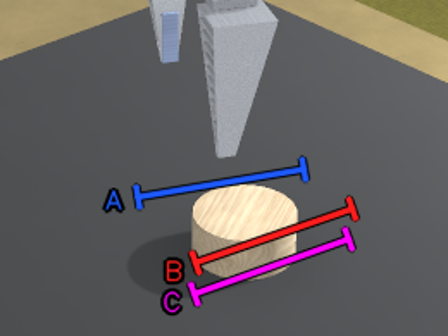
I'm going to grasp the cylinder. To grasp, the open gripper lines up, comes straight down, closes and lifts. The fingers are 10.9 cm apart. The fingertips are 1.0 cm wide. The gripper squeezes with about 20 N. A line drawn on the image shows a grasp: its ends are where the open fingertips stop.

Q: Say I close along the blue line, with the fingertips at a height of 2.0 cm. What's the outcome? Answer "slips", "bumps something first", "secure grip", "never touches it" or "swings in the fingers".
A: never touches it
